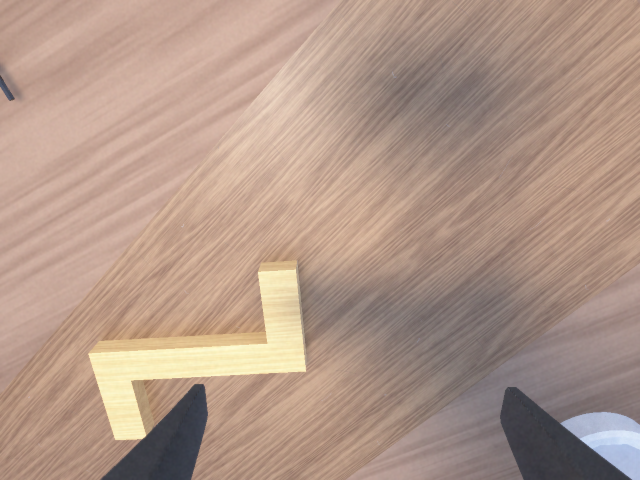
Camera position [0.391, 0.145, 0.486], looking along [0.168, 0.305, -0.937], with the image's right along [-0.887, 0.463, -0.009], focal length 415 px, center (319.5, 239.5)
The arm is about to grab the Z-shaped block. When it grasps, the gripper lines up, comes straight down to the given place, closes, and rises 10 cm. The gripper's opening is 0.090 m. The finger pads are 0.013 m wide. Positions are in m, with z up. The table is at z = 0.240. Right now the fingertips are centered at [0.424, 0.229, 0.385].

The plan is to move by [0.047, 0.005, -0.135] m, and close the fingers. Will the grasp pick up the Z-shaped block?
Yes

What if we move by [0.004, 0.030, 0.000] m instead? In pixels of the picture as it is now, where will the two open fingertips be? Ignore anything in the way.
[245, 469] and [520, 472]

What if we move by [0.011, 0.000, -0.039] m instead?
[208, 341] and [435, 343]

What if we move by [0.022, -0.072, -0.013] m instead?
[17, 218] and [328, 221]

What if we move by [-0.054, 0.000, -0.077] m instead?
[350, 237] and [548, 238]

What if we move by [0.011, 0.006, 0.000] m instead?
[187, 427] and [475, 430]

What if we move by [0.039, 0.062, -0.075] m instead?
[245, 411] and [413, 412]
